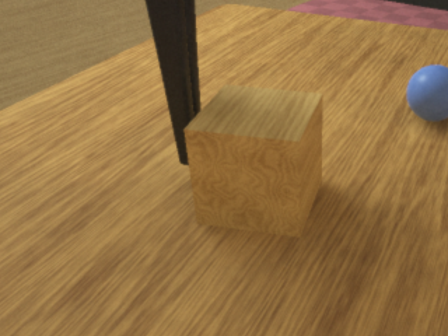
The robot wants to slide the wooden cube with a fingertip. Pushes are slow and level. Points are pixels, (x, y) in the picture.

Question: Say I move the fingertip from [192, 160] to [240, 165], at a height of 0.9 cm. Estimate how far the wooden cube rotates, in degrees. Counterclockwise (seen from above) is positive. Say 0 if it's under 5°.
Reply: -10

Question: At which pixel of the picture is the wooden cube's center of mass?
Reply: [260, 157]

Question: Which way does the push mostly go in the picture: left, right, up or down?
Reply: right
